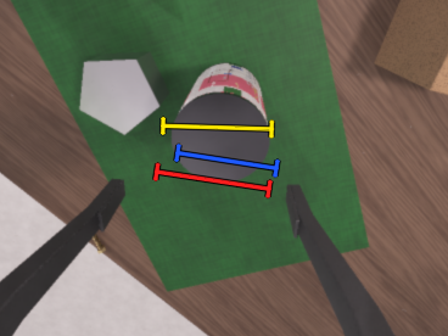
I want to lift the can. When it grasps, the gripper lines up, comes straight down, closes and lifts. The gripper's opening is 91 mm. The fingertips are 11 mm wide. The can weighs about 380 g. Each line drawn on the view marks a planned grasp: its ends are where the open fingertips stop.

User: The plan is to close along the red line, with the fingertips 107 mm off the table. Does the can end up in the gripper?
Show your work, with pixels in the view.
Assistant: Open fingertips: (156, 171) and (269, 188)
Way in: clear.
The fingers overlap it by 3 mm from their tips.
They meet a corner or a slope.
That's too steep for friction to hold.
Answer: No.
